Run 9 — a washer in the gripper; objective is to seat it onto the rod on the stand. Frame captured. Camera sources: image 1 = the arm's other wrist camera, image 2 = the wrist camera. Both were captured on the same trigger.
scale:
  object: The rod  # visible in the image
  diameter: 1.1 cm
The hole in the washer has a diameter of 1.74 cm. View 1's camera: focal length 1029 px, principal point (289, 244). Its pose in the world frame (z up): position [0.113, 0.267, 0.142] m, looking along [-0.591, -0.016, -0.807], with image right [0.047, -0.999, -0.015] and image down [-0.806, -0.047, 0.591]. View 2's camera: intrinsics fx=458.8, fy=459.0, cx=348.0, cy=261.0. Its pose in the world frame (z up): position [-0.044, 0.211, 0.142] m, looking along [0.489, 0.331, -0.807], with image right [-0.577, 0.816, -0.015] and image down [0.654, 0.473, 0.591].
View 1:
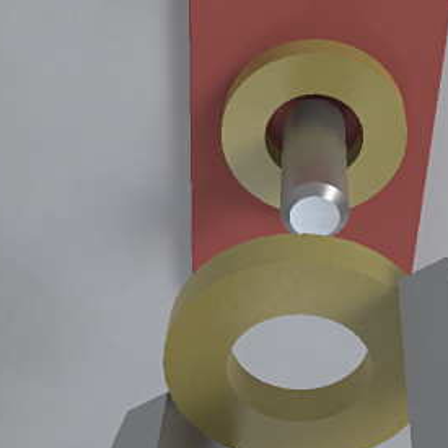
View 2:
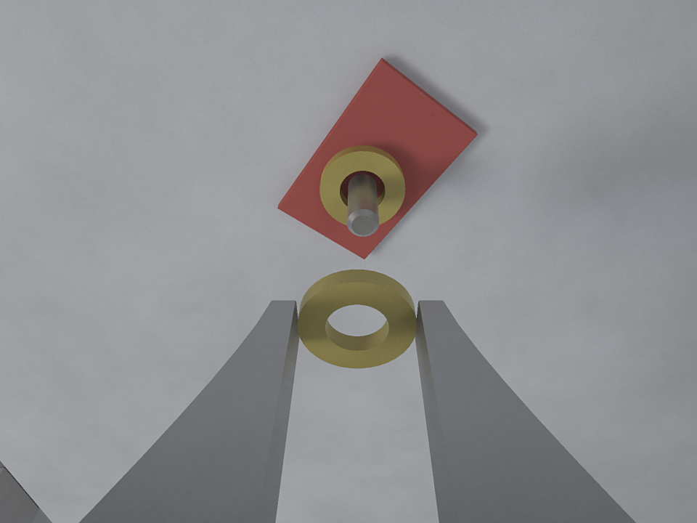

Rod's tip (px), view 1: (314, 217)
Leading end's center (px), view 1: (299, 338)
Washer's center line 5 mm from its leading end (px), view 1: (299, 366)
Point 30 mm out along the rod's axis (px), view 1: (315, 345)
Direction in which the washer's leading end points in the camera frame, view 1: [0.02, -0.59, 0.81]
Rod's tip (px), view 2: (363, 225)
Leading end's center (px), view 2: (357, 314)
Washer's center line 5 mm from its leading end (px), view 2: (357, 326)
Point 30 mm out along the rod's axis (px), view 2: (364, 280)
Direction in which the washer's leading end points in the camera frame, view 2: [0.02, -0.59, 0.81]
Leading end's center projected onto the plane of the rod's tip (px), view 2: (357, 242)
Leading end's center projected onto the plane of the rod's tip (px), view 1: (301, 179)
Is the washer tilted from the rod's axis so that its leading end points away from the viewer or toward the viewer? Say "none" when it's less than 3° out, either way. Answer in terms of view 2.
none
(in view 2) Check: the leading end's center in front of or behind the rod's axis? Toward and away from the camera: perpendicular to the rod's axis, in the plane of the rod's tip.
Behind
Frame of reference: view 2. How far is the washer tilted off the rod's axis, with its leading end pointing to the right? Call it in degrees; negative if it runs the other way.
0
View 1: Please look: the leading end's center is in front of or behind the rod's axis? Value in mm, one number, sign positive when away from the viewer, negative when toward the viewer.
-7.0
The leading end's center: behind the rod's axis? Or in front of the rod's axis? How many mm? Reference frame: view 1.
7.0 mm in front
